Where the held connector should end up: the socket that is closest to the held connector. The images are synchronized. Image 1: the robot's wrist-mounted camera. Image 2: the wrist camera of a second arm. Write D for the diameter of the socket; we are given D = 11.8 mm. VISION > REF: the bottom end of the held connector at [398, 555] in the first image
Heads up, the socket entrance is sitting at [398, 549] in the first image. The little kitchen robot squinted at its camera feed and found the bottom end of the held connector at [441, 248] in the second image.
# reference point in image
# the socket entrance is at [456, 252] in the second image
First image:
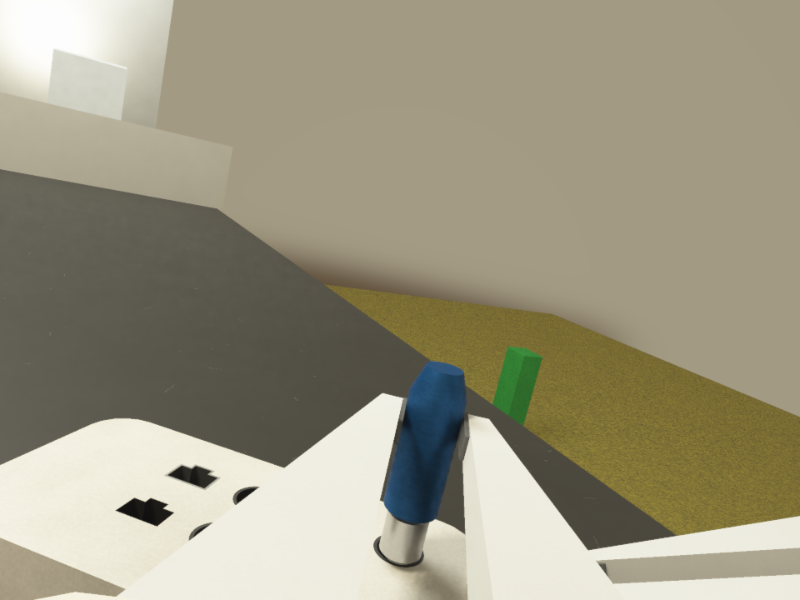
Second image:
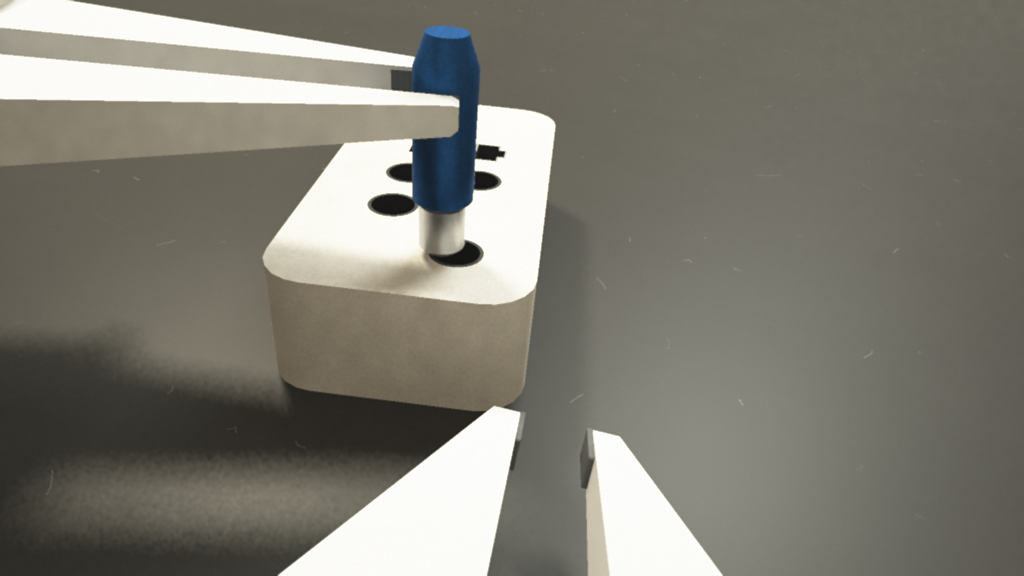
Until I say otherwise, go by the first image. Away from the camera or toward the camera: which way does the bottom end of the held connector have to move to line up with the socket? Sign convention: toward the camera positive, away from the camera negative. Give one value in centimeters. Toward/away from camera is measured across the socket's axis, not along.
-0.37

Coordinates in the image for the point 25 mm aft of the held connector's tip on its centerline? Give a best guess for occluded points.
[420, 467]

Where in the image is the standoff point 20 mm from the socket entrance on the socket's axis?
[415, 481]

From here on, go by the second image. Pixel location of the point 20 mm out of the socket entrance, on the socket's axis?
[459, 178]

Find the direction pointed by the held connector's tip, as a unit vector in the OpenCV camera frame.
[-0.08, 0.83, 0.56]

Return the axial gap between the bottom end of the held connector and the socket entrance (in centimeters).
0.10 cm

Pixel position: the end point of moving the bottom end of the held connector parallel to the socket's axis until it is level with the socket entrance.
[441, 252]

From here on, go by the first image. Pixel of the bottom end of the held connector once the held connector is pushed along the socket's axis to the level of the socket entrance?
[397, 558]
